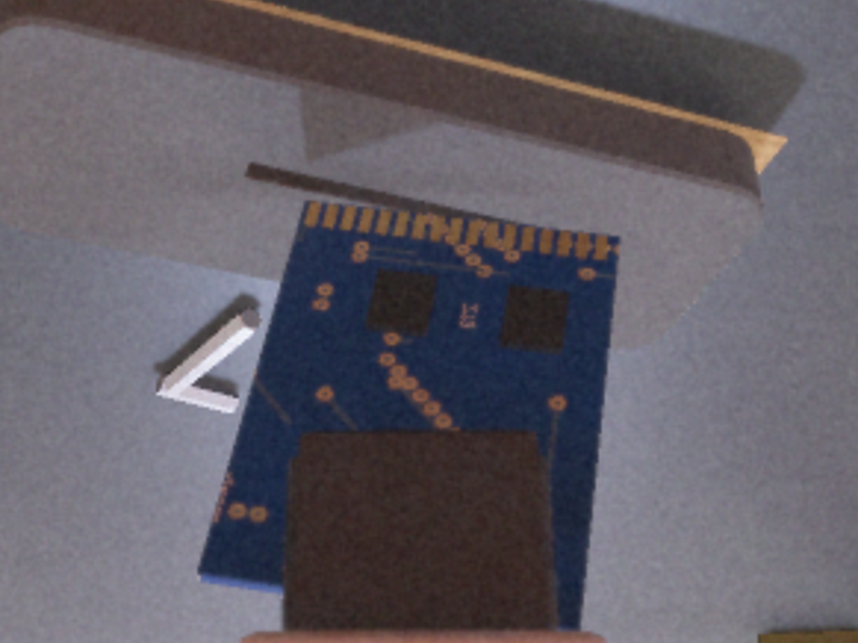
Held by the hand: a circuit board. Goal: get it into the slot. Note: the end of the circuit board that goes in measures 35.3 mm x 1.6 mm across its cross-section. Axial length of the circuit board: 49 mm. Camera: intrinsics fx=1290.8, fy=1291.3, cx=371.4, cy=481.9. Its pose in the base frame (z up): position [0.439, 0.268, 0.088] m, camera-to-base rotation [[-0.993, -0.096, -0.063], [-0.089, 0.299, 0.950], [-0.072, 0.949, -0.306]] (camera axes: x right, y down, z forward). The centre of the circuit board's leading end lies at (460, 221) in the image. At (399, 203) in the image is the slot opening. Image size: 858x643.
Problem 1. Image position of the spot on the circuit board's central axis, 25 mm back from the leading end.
(426, 398)

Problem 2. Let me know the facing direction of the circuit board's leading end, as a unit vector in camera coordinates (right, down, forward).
[0.18, -0.82, 0.54]

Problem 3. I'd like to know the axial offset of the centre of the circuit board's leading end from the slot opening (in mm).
5.0 mm

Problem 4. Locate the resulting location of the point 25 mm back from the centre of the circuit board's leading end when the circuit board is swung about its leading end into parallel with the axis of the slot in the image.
(466, 410)

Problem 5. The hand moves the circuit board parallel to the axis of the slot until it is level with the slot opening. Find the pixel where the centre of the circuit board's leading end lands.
(459, 187)

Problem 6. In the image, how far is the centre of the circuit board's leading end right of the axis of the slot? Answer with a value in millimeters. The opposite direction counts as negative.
6.9

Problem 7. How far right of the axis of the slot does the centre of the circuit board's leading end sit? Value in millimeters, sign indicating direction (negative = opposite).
6.9

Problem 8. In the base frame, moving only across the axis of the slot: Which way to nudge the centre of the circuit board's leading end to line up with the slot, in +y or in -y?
+y

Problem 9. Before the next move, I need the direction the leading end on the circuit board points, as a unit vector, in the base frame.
[-0.13, 0.25, -0.96]

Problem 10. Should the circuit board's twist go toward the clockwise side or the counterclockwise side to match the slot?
clockwise

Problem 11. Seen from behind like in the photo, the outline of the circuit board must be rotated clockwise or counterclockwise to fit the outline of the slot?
clockwise

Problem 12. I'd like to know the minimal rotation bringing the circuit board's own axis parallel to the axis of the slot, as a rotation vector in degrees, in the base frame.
[-3, -10, -2]

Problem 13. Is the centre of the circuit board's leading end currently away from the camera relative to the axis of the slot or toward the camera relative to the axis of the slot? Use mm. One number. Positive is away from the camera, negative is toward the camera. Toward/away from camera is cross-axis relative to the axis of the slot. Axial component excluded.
-2.4

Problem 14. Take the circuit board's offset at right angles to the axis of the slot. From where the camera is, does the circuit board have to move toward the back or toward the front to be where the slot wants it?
back

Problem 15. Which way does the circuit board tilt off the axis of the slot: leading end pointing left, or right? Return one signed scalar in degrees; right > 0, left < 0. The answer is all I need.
9.5

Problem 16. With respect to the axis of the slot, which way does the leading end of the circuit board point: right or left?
Right

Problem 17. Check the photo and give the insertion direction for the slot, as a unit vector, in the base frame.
[0.04, 0.20, -0.98]

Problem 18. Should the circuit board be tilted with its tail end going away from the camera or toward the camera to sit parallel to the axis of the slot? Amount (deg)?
Away, 4.3°

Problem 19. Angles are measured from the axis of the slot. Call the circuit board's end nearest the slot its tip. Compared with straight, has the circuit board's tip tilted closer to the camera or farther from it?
Farther from the camera.

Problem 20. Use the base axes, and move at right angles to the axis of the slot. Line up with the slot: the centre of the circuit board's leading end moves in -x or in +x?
+x
